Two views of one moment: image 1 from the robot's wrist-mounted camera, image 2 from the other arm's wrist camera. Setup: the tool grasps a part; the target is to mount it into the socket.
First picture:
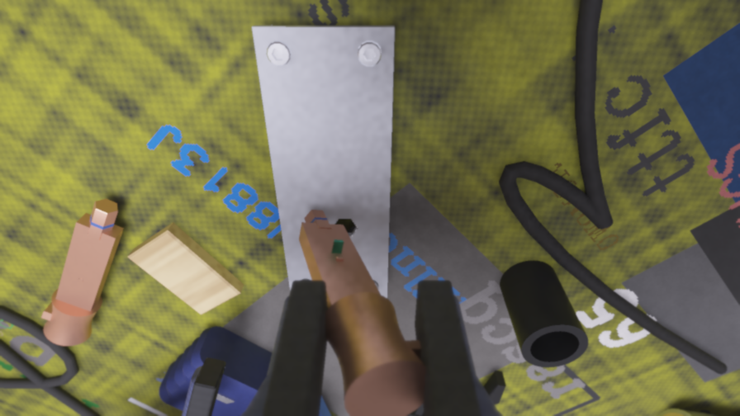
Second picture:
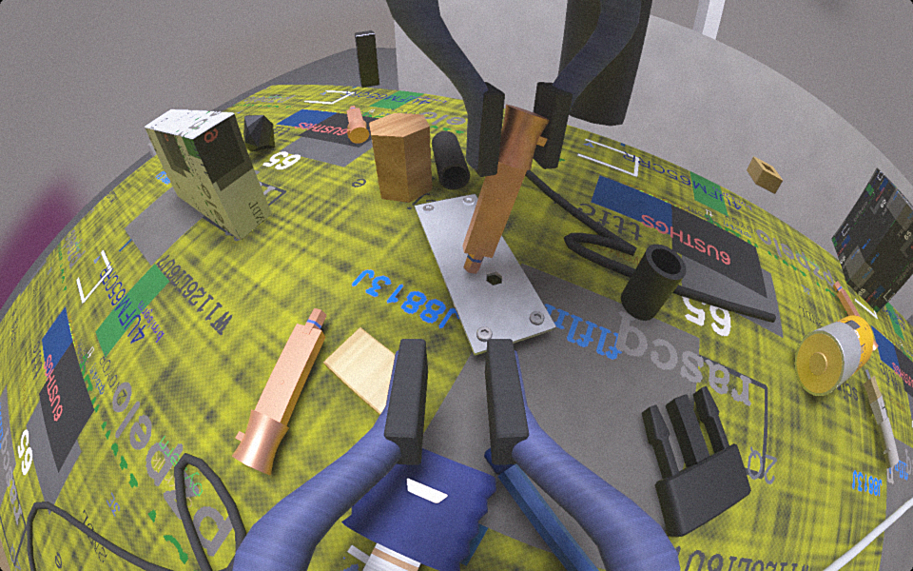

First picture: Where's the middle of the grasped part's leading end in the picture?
(315, 218)

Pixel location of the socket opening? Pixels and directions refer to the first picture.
(345, 227)

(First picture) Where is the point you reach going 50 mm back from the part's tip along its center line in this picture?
(367, 338)

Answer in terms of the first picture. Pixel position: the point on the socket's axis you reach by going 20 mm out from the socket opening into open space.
(339, 274)

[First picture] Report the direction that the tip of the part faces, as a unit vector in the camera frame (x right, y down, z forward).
[-0.30, -0.42, 0.86]

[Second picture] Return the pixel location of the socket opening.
(494, 278)

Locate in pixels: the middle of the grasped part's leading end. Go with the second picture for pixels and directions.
(471, 269)

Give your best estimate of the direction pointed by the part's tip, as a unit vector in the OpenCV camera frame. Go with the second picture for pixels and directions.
[-0.27, 0.76, 0.59]

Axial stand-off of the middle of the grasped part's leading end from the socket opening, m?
0.0026 m

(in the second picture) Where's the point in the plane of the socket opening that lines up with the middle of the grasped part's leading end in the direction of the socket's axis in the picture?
(470, 273)

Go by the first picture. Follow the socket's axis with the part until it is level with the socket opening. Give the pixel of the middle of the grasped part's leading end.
(316, 213)

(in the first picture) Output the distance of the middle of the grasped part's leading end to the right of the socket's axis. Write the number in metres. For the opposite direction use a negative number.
-0.0088

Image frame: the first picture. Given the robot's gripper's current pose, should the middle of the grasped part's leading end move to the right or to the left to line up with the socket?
Right

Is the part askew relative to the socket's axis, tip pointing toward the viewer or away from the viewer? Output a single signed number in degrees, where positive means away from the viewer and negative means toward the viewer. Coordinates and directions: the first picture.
11

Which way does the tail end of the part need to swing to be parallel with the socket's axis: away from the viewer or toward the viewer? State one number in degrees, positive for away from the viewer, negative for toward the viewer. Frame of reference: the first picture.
11

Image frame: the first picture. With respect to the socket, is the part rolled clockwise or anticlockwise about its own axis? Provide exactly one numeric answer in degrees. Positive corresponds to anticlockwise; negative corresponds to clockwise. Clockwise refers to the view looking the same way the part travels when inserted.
-14

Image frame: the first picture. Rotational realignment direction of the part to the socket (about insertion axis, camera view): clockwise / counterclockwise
counterclockwise

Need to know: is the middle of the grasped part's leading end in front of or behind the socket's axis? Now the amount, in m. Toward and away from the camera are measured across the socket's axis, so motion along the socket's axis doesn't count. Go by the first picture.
In front, 0.0035 m

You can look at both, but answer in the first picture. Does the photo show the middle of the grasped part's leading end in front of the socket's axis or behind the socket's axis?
In front

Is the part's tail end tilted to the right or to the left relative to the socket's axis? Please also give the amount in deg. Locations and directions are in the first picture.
Right, 17°

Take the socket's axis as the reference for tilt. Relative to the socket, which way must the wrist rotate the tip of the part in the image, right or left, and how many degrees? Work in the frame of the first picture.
Right, 17 degrees

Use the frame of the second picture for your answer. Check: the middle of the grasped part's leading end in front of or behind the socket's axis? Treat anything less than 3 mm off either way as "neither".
neither

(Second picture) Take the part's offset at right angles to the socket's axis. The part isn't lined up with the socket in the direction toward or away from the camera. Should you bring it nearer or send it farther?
Nearer
